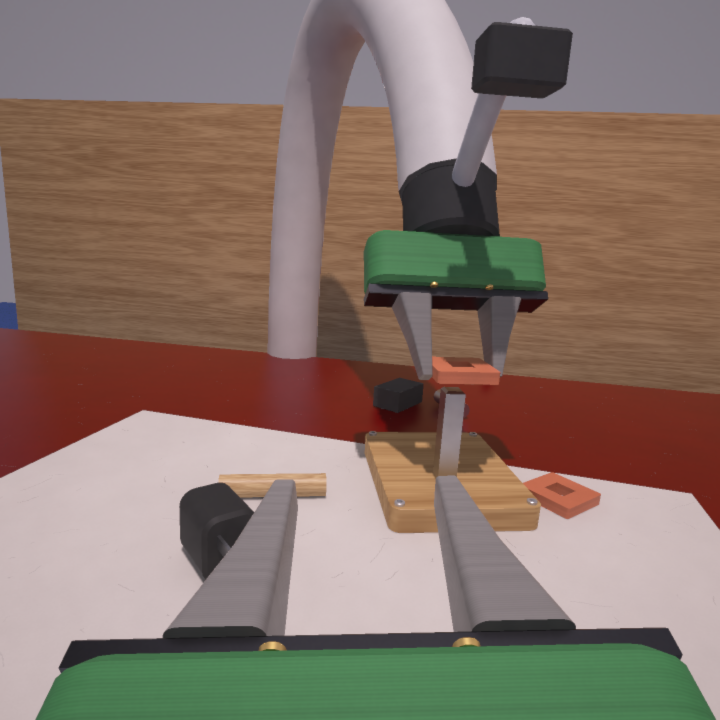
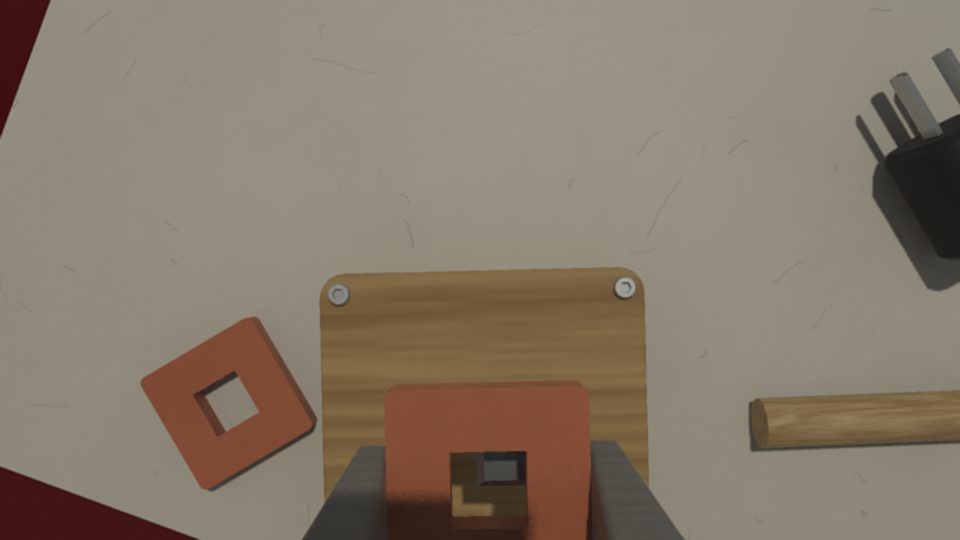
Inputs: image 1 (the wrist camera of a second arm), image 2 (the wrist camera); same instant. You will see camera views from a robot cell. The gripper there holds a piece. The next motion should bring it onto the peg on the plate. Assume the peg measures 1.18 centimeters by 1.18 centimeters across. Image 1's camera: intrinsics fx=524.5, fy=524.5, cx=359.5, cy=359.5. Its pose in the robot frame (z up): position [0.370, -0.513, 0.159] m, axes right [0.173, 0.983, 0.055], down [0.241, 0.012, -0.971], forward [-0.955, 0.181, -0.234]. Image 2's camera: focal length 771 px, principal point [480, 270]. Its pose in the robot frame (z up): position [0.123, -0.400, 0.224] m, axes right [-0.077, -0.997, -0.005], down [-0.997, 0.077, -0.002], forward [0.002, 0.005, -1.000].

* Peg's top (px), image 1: [453, 389]
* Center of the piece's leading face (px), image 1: [459, 375]
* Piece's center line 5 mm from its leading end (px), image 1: [460, 367]
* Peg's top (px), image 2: [506, 457]
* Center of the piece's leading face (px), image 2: [488, 479]
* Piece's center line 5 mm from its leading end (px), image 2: [488, 486]
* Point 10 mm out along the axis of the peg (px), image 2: [508, 471]
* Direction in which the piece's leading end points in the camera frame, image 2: [0.00, 0.00, 1.00]
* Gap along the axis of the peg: 7.5 mm
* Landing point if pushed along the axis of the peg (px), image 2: [488, 468]
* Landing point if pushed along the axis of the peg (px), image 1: [458, 388]
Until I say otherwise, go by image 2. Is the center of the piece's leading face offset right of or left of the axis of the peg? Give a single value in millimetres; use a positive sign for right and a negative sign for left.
-3.5
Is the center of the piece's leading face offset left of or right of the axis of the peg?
Left
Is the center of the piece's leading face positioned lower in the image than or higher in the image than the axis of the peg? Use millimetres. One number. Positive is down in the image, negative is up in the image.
2.1
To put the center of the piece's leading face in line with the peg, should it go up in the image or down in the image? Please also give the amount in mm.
Up, 2.1 mm
